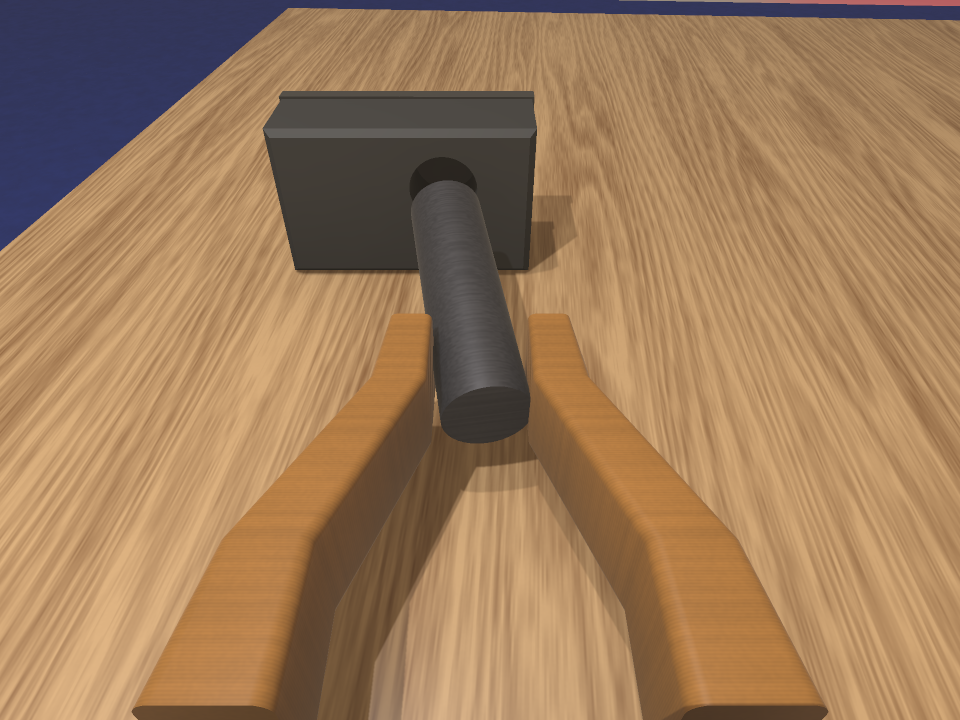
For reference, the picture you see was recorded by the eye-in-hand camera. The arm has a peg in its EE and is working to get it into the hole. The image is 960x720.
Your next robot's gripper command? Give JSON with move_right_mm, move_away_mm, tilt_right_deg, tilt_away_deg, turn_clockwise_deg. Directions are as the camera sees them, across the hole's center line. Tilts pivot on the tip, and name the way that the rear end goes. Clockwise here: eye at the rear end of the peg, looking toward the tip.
{"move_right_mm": -1.2, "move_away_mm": 0.2, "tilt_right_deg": -10, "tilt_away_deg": -6, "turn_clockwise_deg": 0}

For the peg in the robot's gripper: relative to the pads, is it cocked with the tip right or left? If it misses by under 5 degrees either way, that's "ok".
Left
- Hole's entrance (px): [443, 189]
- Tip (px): [445, 210]
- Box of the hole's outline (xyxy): [409, 157, 477, 219]
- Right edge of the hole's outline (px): [477, 193]
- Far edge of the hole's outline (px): [440, 219]
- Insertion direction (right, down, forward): [0.00, -0.67, 0.75]
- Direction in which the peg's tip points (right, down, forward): [-0.16, -0.74, 0.65]
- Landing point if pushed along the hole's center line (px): [447, 189]
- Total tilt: 11 degrees
